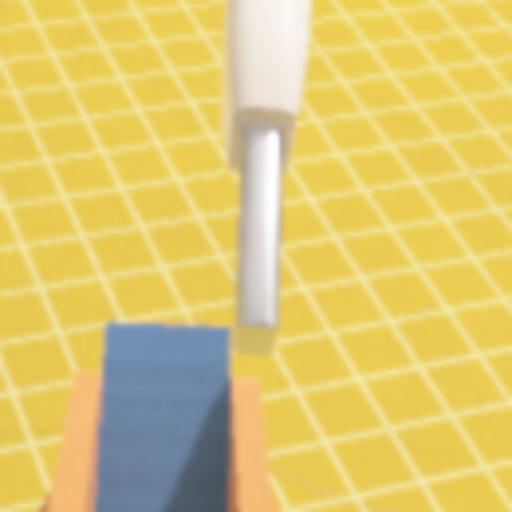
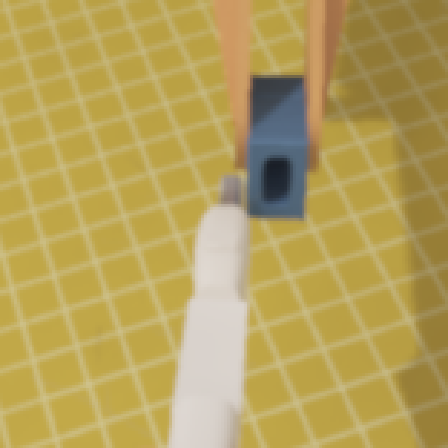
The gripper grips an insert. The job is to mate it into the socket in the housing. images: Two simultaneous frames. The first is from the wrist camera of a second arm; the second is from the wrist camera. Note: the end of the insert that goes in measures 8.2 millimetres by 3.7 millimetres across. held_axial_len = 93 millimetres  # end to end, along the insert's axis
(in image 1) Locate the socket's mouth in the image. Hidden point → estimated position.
(167, 353)

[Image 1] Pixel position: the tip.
(254, 340)

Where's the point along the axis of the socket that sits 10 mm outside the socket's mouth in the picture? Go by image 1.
(171, 244)

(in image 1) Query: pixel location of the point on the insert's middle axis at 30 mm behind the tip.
(264, 38)

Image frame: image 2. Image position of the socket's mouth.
(276, 181)

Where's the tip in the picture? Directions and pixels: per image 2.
(231, 196)

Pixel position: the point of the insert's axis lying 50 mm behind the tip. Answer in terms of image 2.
(214, 356)

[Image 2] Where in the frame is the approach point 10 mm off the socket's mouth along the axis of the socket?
(277, 208)

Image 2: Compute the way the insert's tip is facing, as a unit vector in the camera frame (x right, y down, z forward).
[0.09, -0.40, 0.91]

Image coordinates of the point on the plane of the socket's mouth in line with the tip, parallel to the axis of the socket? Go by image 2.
(231, 190)

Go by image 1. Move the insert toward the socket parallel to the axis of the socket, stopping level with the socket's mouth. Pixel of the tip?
(254, 364)

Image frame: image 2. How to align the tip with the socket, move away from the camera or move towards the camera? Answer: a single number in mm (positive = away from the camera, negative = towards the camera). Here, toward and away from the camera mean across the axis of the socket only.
-1.8

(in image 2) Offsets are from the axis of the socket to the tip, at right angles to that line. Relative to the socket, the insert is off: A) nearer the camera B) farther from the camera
B

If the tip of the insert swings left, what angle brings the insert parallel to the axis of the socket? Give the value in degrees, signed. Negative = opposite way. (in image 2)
1

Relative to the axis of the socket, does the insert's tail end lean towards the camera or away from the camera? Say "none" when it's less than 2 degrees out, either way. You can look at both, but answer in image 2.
none

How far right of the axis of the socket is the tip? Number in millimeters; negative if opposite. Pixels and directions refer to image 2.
-7.6

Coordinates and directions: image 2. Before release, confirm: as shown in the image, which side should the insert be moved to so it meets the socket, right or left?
Right
